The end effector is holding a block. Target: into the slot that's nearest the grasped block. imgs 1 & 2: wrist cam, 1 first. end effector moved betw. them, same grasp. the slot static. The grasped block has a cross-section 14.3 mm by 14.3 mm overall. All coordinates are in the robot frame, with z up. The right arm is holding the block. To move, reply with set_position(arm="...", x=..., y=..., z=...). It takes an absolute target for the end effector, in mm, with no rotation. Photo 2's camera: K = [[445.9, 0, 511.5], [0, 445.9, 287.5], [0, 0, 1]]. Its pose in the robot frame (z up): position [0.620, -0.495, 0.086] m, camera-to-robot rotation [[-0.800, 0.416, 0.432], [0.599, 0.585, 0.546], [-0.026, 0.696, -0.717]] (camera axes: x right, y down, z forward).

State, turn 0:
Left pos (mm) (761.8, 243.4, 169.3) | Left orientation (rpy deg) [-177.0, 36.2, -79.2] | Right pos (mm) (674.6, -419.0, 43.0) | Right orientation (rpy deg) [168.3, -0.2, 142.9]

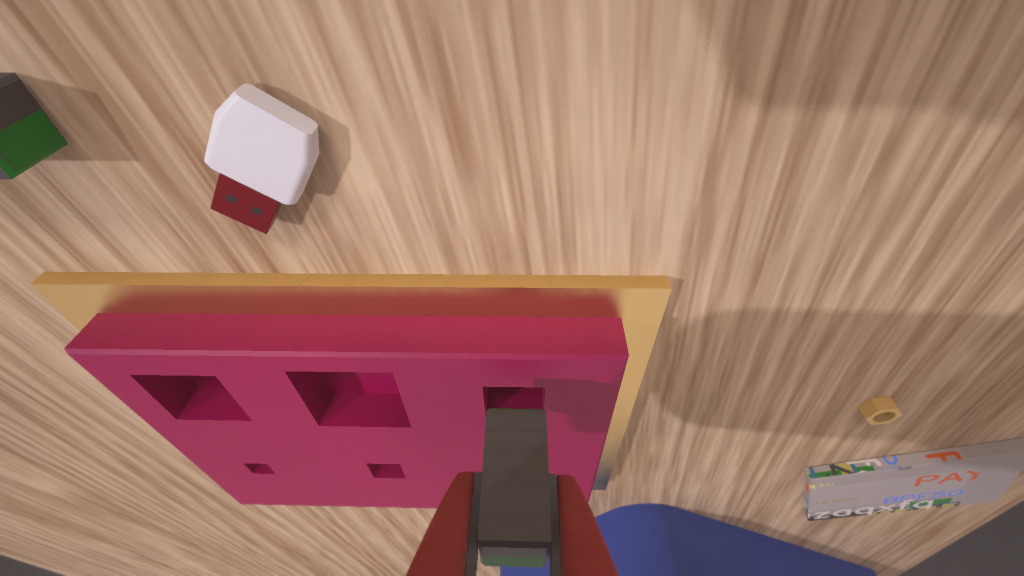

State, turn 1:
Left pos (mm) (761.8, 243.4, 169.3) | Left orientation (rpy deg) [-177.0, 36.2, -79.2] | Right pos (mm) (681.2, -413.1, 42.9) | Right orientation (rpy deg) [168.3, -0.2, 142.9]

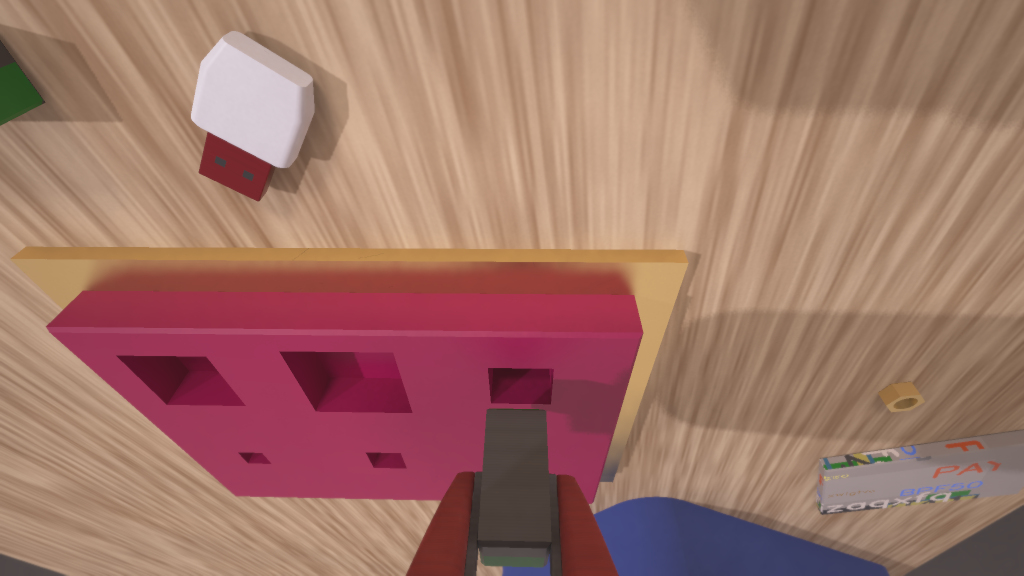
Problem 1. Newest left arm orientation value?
[-177.0, 36.2, -79.2]
